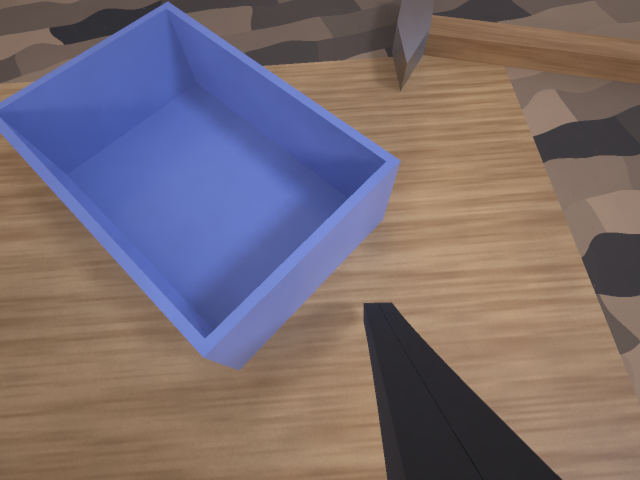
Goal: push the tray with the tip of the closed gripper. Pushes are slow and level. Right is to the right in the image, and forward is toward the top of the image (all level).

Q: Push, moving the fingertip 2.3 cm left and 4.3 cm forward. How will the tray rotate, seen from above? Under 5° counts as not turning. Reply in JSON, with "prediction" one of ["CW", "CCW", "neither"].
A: {"prediction": "CCW"}

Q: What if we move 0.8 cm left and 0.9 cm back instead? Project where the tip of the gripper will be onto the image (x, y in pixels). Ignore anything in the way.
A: (359, 331)

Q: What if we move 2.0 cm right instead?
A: (425, 310)

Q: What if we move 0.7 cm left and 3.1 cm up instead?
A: (367, 289)

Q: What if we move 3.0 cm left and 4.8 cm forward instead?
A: (307, 210)
